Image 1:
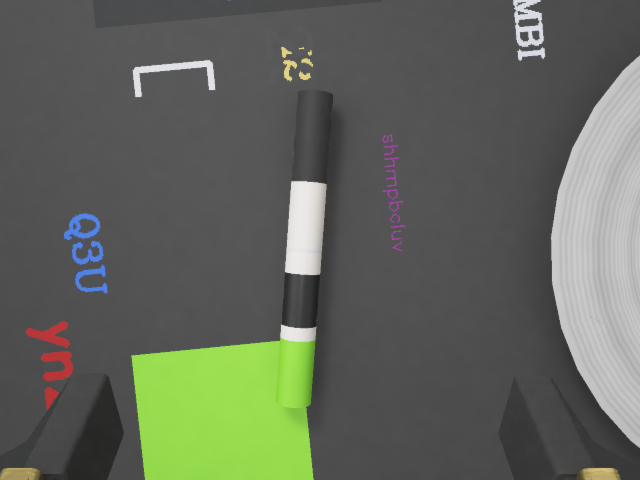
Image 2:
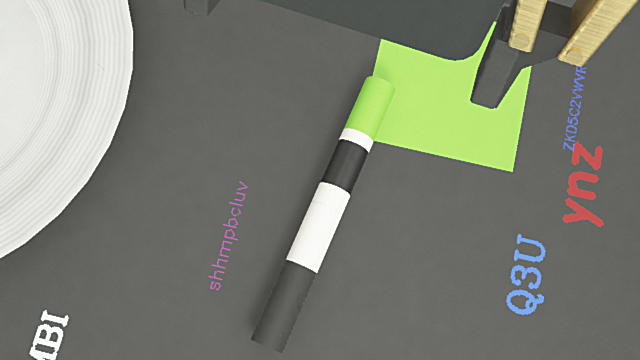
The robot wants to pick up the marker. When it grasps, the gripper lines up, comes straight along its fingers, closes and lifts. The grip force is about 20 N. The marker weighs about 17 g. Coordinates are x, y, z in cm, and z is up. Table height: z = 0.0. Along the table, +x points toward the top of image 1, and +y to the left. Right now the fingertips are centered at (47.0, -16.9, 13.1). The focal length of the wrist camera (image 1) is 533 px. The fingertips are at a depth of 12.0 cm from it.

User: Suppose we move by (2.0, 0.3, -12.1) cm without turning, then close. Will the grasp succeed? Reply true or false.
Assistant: true
